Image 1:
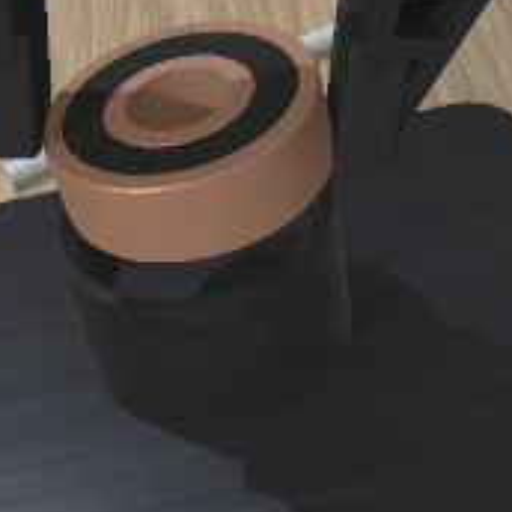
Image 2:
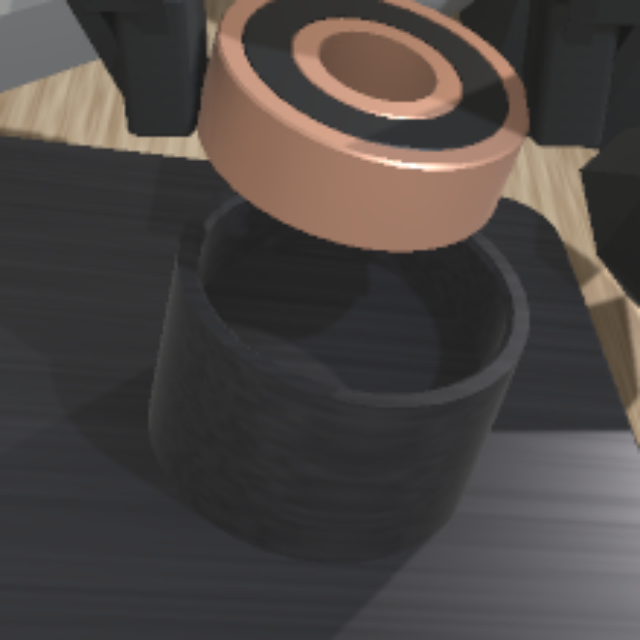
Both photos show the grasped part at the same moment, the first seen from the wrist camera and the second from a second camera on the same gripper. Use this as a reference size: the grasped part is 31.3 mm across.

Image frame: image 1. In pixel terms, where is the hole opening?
(188, 205)

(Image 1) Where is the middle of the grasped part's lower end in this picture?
(198, 168)

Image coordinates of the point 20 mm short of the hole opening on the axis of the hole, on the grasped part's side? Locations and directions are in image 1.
(156, 72)

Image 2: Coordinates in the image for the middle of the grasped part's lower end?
(350, 147)

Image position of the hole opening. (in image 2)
(356, 277)

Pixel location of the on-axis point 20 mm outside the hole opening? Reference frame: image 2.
(404, 111)

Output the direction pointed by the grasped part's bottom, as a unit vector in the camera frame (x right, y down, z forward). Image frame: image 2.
[-0.27, 0.76, 0.60]

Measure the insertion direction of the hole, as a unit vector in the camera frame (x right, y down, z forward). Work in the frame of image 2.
[-0.22, 0.78, 0.59]

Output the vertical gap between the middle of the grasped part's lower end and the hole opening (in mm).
10.8 mm

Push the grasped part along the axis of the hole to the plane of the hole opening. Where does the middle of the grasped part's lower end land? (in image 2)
(328, 231)

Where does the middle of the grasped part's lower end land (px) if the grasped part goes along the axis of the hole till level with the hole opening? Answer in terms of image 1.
(213, 237)

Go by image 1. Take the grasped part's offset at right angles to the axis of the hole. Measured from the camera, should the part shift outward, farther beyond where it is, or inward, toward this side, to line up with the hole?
Outward

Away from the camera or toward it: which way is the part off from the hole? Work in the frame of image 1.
toward

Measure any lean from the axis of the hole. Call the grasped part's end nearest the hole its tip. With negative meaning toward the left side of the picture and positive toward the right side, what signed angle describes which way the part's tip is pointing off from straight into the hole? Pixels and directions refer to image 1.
+3°

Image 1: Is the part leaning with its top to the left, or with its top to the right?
Top to the left

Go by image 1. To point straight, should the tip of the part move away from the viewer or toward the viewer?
away

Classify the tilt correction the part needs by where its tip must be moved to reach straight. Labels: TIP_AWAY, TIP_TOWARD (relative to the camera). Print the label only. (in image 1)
TIP_AWAY

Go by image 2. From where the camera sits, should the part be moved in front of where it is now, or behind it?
in front

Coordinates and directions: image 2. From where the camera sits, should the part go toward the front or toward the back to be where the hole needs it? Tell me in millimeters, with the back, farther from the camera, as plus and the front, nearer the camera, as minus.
-6.2 mm
